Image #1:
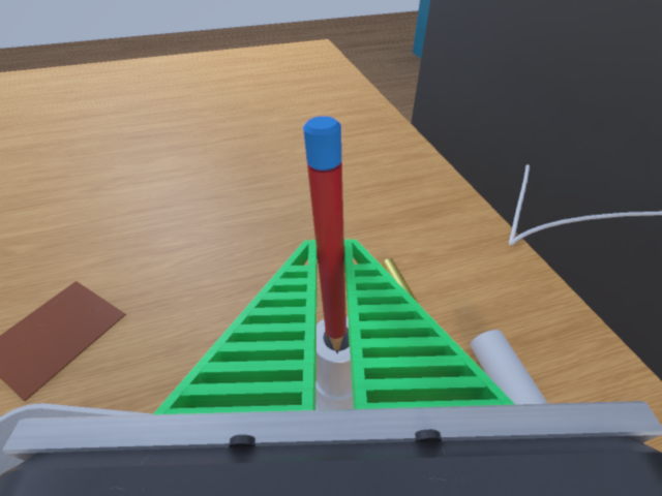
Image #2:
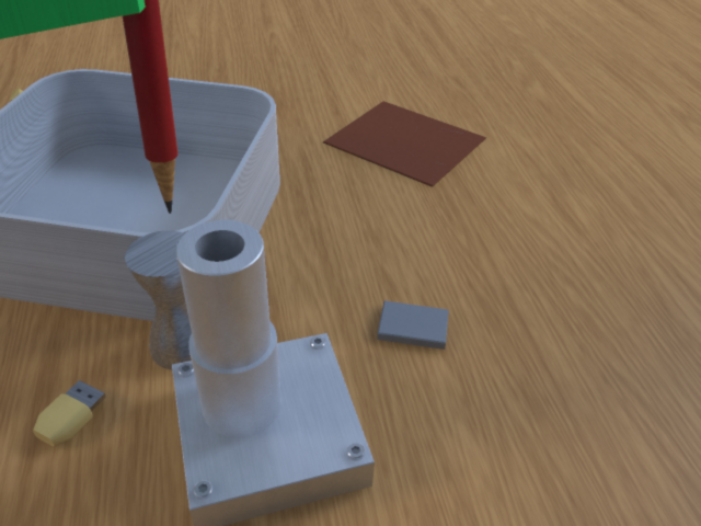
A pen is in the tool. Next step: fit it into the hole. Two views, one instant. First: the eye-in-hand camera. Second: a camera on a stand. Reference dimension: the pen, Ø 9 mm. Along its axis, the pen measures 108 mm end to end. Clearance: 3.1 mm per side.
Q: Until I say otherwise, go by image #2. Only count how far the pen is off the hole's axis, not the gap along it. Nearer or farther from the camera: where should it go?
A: nearer
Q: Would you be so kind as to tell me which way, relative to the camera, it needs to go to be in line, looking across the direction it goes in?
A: Toward the camera
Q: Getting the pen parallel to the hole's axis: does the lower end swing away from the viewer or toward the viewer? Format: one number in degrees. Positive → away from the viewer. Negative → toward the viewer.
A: 1
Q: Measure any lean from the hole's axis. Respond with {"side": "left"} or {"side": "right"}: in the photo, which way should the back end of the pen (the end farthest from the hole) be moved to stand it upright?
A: {"side": "left"}
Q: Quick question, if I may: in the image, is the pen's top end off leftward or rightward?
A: It is off 2° rightward.
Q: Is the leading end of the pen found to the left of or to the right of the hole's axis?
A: left
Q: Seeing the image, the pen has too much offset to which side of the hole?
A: The left
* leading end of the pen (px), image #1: (337, 353)
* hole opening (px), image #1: (337, 337)
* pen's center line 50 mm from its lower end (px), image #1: (332, 282)
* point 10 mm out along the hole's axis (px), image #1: (337, 326)
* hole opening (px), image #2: (219, 245)
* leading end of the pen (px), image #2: (170, 212)
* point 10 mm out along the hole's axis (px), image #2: (216, 219)
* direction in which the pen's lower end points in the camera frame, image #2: [-0.06, 0.76, 0.64]
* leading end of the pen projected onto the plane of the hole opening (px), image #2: (175, 241)
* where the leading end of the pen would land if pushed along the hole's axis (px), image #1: (337, 363)
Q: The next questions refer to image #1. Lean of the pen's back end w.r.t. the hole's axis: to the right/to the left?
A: left
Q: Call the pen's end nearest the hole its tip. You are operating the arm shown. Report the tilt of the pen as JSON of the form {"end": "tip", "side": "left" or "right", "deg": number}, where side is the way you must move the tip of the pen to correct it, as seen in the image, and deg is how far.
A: {"end": "tip", "side": "left", "deg": 2}
